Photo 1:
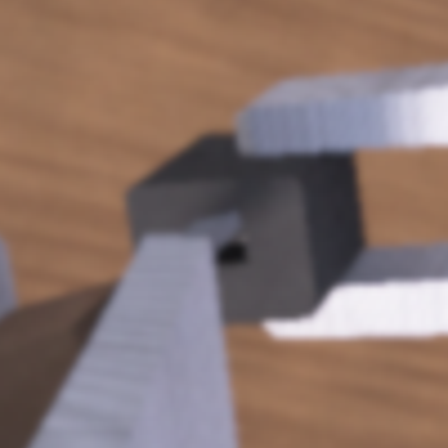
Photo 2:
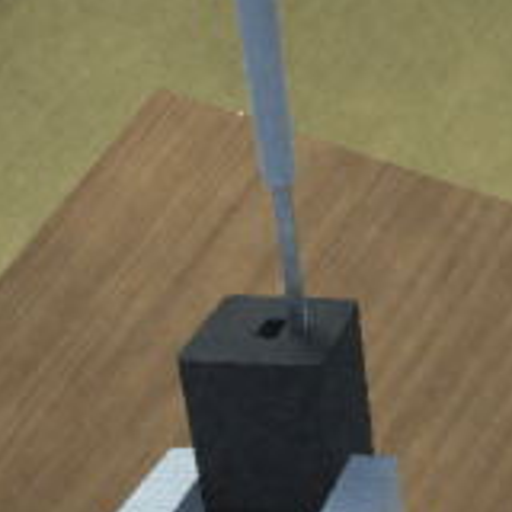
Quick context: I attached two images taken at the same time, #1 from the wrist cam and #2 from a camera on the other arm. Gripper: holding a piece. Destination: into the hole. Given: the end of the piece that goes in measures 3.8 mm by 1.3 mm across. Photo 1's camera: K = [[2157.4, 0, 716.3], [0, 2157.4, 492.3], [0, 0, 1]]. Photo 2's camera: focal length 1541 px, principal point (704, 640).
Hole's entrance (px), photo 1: (221, 254)
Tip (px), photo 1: (218, 223)
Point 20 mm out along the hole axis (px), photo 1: (162, 312)
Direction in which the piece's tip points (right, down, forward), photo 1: [0.01, -0.33, 0.94]
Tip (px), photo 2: (299, 328)
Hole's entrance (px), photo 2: (270, 328)
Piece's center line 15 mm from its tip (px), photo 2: (277, 160)
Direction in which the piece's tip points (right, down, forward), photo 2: [-0.02, 0.83, 0.56]
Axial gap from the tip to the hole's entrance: 0.0002 m
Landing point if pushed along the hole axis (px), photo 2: (299, 330)
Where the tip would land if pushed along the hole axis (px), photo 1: (219, 223)

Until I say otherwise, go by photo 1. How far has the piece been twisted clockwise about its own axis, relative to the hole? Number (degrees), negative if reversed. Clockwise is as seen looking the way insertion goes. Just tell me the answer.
-12

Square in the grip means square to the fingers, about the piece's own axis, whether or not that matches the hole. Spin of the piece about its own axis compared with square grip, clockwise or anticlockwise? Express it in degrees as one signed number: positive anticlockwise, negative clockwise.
+17

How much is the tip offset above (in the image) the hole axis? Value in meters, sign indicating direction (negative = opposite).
+0.0027

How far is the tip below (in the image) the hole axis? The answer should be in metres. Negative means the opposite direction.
-0.0027

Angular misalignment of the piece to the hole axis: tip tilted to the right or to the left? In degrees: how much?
0°
